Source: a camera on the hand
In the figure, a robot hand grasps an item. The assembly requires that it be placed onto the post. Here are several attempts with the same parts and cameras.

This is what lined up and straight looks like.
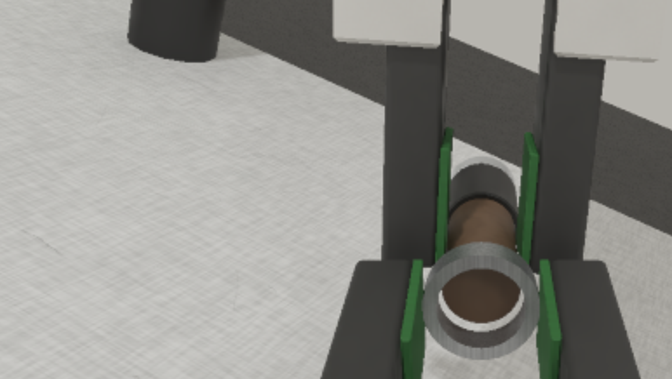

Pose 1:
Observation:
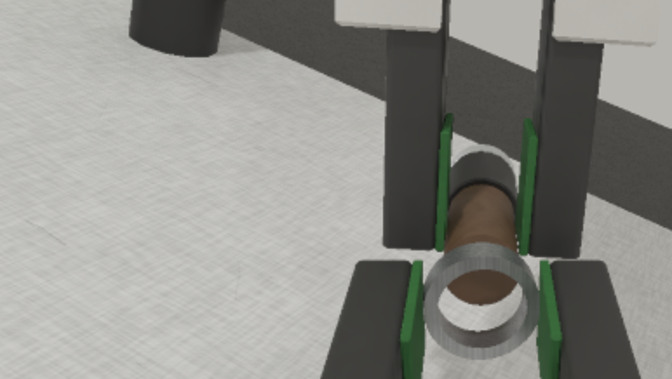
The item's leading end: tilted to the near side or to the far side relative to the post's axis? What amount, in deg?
1 degree to the near side
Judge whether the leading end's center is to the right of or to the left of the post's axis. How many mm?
0.3 mm left
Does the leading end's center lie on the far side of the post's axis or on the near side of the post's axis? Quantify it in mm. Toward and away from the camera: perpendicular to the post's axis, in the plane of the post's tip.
3.0 mm to the far side
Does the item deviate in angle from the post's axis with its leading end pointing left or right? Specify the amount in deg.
5 degrees left

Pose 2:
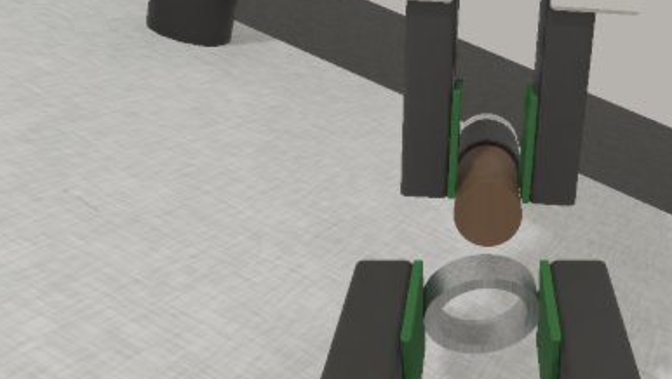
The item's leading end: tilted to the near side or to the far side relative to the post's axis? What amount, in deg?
22 degrees to the near side
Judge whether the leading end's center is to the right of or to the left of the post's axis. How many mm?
2.3 mm left
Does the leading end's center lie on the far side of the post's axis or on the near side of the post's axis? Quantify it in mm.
6.6 mm to the far side
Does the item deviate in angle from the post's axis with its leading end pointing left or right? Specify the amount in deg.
6 degrees left

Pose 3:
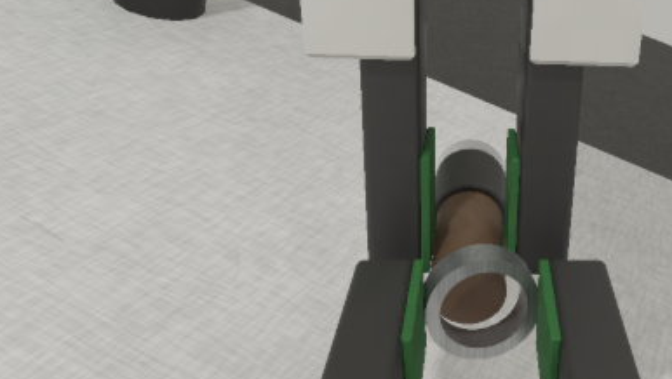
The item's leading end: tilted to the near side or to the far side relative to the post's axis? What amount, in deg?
1 degree to the far side
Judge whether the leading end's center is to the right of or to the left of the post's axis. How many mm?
2.5 mm right
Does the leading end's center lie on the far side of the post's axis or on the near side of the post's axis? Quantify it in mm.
2.5 mm to the near side
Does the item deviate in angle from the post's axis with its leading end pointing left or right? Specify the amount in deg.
11 degrees left
